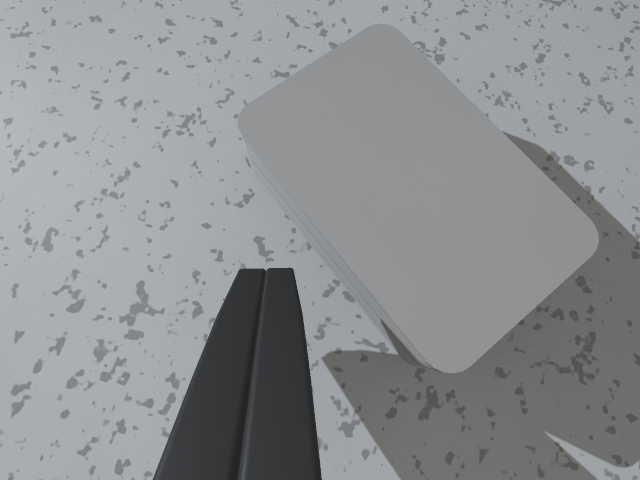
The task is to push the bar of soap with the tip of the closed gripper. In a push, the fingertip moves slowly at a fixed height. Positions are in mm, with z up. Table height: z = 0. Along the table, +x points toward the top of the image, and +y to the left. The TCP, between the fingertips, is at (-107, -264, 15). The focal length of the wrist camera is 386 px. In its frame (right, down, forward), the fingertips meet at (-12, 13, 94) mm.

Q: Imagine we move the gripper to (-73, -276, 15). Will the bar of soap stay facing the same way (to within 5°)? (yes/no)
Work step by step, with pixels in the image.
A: The push goes from (269, 291) to (316, 162).
In the image, it goes mostly up.
The center of mass is at (401, 194). Projected to the push's height, it's at (404, 189).
The push's line passes left of the center of mass.
Pushing up, left of the center of mass, turns it clockwise.
Answer: no

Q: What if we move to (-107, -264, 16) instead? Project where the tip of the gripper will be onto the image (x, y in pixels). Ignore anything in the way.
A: (269, 291)

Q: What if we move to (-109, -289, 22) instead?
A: (374, 294)

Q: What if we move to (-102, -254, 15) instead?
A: (227, 270)

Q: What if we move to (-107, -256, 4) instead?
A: (243, 297)

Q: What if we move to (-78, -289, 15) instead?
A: (365, 181)
